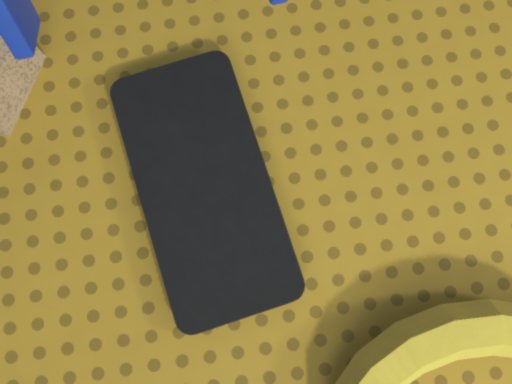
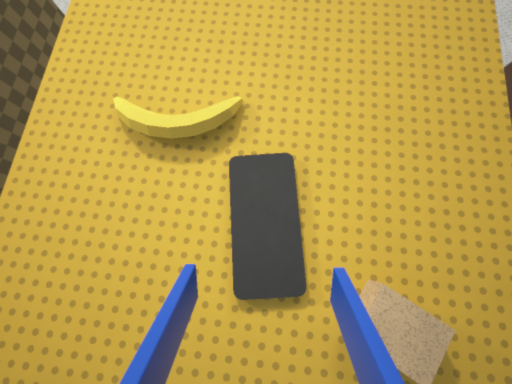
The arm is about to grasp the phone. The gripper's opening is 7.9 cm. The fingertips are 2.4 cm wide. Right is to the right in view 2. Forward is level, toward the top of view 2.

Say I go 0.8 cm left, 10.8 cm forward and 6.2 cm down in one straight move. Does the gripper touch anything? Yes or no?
No
